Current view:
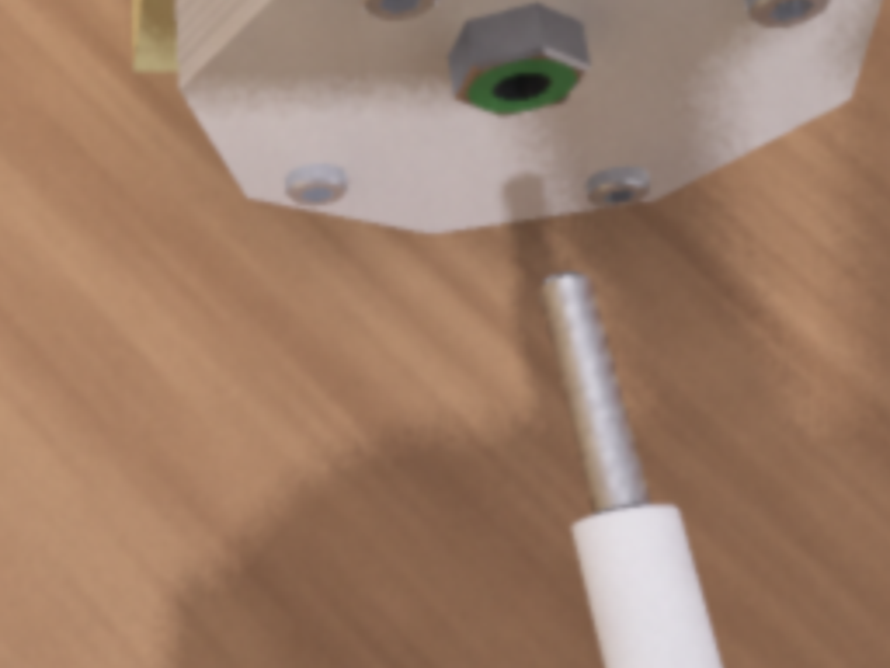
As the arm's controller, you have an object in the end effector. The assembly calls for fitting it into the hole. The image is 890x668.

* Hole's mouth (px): x=521, y=86
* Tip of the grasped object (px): x=562, y=279
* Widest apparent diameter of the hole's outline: 61 px
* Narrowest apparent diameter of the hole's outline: 28 px
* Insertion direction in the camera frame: [-0.03, -0.91, 0.42]
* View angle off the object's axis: 70 degrees
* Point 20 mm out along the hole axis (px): x=560, y=318
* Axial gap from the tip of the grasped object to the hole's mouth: 17.5 mm
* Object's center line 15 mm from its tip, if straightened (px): x=596, y=479
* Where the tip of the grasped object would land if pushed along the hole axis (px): x=528, y=75
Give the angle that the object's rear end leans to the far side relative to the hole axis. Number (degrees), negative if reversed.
0
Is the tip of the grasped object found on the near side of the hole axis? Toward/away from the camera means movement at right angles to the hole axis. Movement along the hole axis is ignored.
Yes
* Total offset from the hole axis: 1.7 mm
